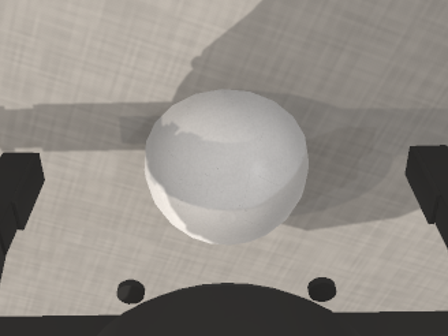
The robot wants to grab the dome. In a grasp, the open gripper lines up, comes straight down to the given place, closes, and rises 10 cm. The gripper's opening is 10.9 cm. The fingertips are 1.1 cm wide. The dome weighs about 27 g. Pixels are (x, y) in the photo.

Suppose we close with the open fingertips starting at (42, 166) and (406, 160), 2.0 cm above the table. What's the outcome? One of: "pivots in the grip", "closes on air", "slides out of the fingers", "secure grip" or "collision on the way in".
slides out of the fingers
